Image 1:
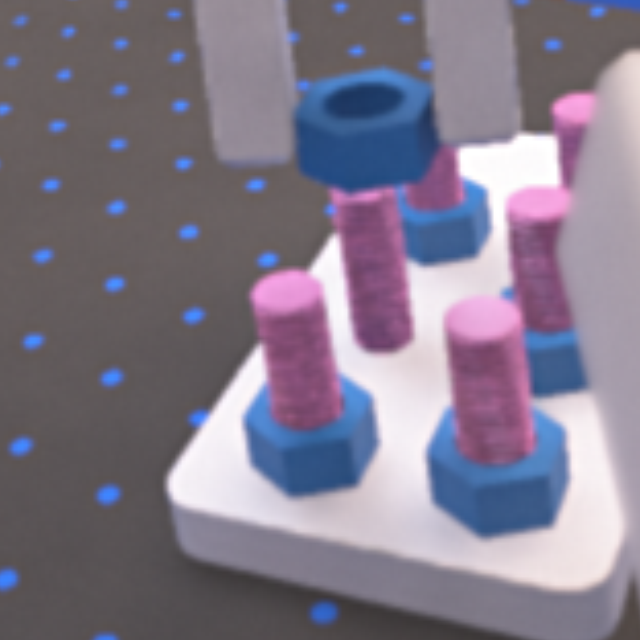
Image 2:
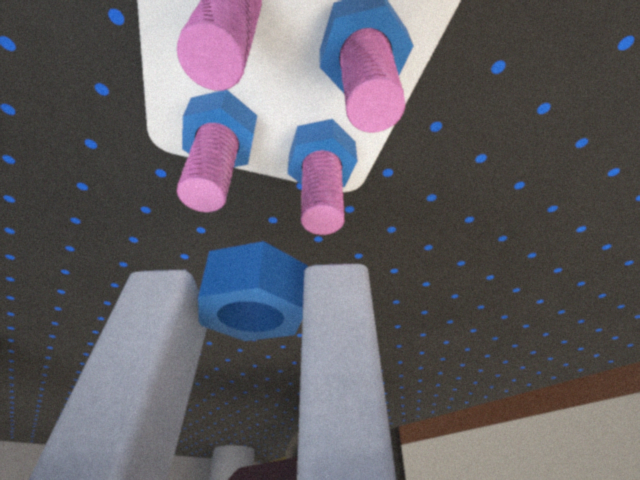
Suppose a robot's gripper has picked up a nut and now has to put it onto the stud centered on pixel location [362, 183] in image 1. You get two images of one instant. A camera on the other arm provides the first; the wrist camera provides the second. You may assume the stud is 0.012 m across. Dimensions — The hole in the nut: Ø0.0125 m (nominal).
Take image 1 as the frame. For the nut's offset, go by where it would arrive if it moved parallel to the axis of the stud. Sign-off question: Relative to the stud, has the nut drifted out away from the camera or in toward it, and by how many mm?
In toward the camera, 33.6 mm
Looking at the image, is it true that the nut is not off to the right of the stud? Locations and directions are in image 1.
No
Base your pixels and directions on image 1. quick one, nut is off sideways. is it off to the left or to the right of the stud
to the right
